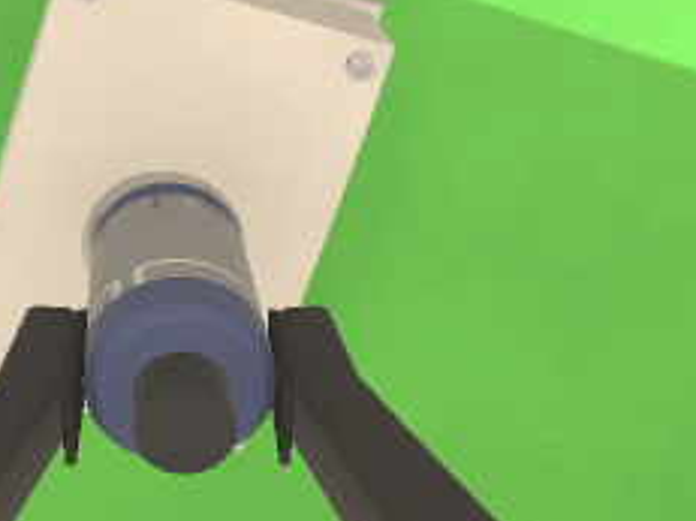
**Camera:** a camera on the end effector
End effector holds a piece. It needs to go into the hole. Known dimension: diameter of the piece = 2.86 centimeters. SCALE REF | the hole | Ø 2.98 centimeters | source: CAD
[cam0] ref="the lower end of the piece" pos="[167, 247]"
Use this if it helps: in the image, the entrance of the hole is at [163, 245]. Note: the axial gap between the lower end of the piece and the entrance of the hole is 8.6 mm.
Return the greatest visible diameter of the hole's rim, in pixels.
150
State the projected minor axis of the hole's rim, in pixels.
132
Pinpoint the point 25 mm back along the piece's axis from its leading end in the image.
[172, 302]
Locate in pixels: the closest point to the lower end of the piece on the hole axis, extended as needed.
[162, 263]
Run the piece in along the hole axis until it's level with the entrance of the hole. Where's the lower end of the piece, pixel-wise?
[167, 229]
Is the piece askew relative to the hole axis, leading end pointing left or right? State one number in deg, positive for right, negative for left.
-2.6
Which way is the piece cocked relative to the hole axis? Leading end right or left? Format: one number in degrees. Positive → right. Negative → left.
-2.6
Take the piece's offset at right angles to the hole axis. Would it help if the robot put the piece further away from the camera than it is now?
Yes
